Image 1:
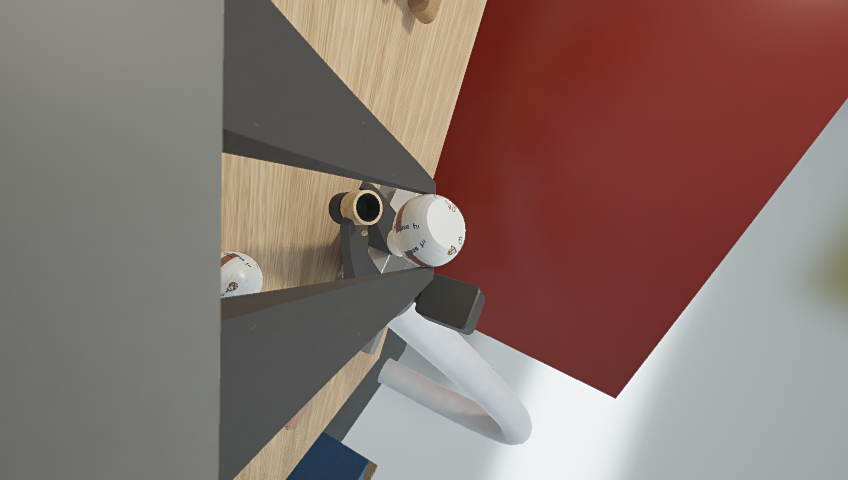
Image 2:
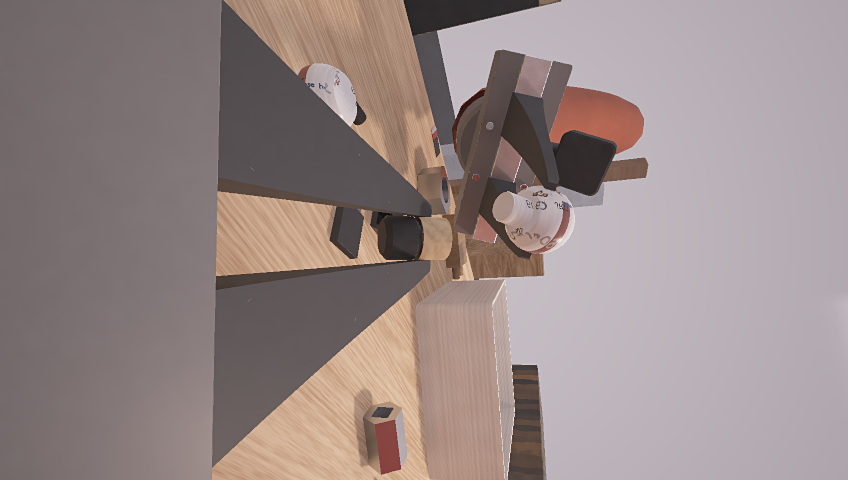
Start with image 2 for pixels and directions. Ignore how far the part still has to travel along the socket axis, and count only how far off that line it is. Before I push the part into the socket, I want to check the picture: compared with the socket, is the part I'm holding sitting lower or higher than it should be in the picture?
higher
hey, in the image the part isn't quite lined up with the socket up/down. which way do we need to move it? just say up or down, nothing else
down
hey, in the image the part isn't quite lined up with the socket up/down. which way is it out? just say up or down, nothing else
up
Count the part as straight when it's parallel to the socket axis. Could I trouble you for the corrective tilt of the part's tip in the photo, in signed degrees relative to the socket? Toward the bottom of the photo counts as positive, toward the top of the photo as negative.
+13°
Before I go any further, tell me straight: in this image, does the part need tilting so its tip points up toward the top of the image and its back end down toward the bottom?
No
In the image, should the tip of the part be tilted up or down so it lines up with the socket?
down
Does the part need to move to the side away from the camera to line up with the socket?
Yes
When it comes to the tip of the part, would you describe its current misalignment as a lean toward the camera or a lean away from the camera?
Toward
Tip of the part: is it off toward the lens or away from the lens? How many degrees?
Toward the lens, 9°
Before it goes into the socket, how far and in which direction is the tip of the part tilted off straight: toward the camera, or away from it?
9° toward the camera
